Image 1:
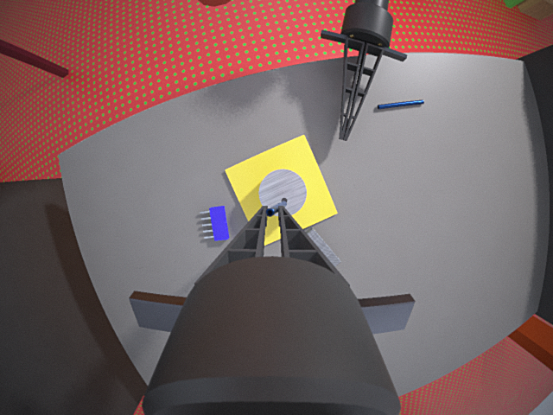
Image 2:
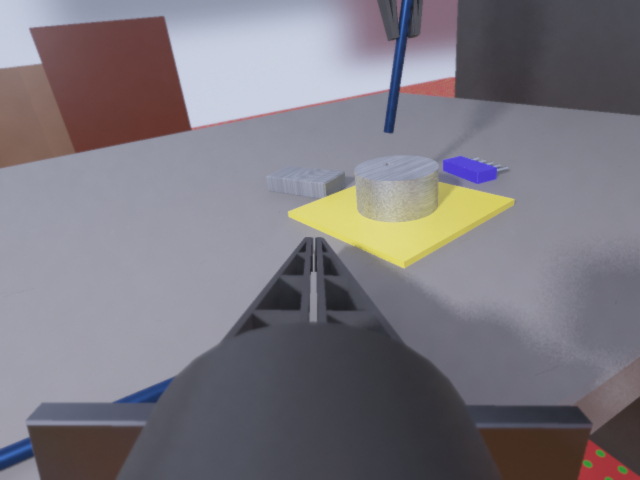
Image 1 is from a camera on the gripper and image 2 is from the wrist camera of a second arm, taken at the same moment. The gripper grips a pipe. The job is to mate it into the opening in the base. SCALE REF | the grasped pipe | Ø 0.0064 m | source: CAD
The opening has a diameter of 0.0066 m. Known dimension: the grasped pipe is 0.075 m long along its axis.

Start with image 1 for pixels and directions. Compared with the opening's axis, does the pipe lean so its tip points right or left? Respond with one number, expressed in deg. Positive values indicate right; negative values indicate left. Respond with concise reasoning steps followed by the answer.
Tip at [283, 204]
50 mm back along its center line: [275, 209]
If it were straight, that would be at [286, 211]
The difference has a component of 10.7 px left
At about 1.22 px/mm, that's 10.7 / 1.22 = 8.8 mm
Its rear end leans asin(8.8 / 50) = 10° that way, so its tip points right
So: 10

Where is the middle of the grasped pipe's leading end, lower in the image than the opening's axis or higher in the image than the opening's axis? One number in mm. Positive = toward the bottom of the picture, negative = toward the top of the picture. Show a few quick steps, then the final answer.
Tip at [283, 204], opening at [284, 200]
Gap along the axis ≈ 20.2 mm
Pushed straight in, it lands at [283, 202]
Its miss has a component of 1.3 px toward the bottom of the picture
Scale that way ≈ 0.91 px/mm
Offset = 1.3 / 0.91 = 1.4 mm
So: 1.4
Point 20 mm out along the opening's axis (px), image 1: [285, 202]
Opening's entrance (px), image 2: [388, 164]
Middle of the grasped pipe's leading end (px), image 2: [388, 132]
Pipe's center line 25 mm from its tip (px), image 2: [394, 90]
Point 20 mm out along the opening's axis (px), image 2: [387, 133]
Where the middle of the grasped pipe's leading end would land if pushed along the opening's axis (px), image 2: [389, 163]

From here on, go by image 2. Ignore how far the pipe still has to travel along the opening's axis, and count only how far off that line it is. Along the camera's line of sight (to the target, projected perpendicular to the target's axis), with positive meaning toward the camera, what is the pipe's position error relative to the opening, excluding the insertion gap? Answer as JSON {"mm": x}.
{"mm": -1.9}

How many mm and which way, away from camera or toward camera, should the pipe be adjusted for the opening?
1.9 mm toward the camera.
